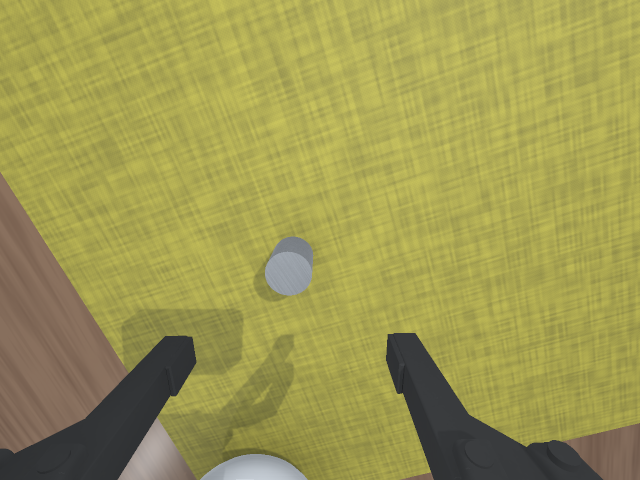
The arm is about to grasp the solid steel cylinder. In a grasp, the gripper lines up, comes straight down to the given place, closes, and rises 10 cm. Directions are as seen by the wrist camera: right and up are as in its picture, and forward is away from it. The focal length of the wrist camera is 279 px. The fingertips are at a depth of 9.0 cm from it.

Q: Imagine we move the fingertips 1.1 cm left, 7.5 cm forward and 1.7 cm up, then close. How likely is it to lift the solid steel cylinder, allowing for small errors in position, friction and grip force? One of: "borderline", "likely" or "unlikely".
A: borderline

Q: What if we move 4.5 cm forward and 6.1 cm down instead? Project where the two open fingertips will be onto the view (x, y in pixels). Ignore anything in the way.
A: (236, 439) and (364, 437)

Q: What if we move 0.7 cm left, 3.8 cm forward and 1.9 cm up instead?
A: (217, 274) and (351, 273)

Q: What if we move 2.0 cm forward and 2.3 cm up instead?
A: (217, 271) and (374, 269)

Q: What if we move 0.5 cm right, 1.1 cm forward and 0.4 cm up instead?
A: (222, 326) and (393, 324)

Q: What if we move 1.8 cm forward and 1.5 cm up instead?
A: (215, 292) and (375, 291)

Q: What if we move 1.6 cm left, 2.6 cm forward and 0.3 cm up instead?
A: (183, 317) and (332, 315)

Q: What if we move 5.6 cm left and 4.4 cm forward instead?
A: (119, 313) and (248, 311)

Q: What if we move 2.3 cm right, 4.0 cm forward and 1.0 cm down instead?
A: (282, 336) and (415, 335)
